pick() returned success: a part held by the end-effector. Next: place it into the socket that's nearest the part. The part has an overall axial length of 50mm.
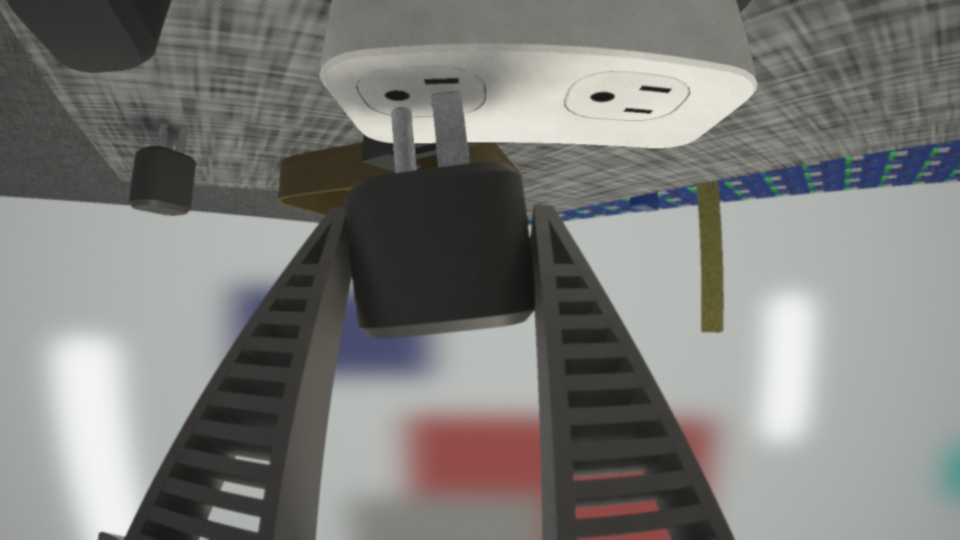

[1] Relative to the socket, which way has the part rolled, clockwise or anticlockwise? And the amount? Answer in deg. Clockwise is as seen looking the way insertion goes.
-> 0 degrees
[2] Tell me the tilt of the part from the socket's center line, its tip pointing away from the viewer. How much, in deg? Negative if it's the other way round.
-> -2
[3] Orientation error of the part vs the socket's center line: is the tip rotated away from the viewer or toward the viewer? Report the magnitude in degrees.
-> 2 degrees toward
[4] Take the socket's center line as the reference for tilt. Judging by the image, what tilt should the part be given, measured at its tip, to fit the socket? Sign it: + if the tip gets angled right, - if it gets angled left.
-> 7°
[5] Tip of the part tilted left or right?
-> Left
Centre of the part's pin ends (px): (426, 106)
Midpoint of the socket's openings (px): (422, 94)
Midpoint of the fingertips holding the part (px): (441, 222)
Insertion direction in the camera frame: [0.00, -1.00, 0.06]
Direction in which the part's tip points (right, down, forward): [-0.11, -0.99, 0.00]
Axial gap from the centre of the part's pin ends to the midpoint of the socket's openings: 3 mm
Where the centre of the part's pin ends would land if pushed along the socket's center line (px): (426, 94)
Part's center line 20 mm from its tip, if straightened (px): (423, 190)
